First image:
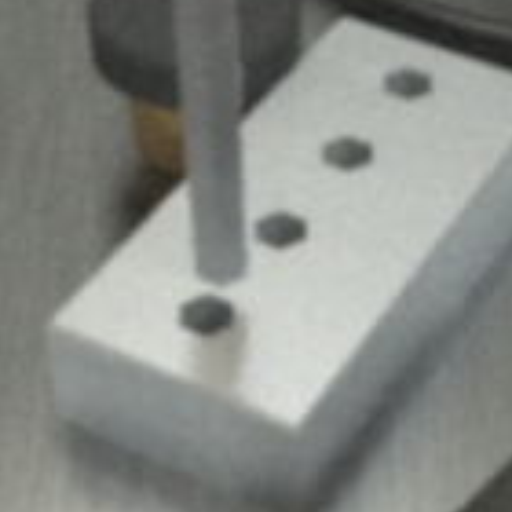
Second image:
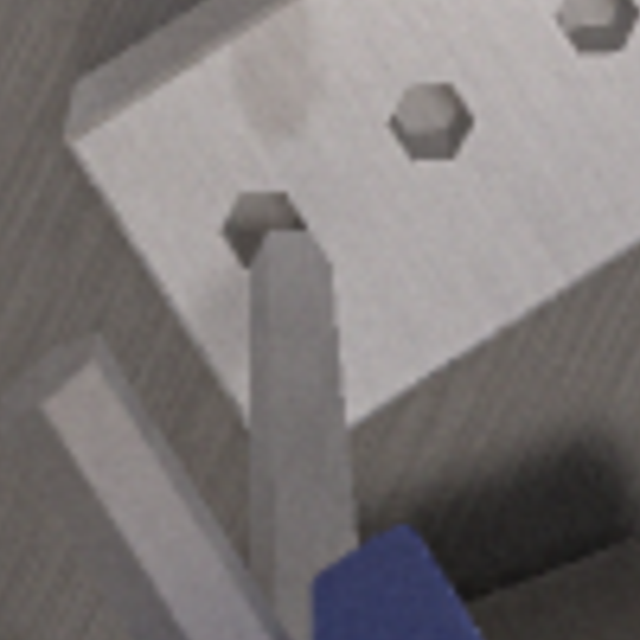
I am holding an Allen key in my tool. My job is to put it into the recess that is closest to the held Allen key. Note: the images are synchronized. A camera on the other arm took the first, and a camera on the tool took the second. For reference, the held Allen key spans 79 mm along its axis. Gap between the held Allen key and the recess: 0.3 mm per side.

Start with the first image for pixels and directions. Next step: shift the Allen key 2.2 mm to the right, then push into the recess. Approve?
Not yet. That move goes the wrong way. Move the Allen key 2.2 mm to the left. Then push it straight in.
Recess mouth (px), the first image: (206, 314)
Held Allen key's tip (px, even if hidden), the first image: (222, 270)
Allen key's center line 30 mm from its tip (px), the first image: (208, 64)
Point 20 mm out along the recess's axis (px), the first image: (197, 188)
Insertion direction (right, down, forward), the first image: [-0.02, 0.73, 0.69]
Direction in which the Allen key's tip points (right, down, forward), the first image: [-0.02, 0.73, 0.69]
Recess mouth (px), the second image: (264, 229)
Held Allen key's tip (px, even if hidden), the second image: (290, 265)
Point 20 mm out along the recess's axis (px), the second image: (265, 321)
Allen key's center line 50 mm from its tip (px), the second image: (303, 560)
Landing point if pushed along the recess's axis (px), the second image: (289, 235)
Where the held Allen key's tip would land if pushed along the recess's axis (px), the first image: (224, 311)
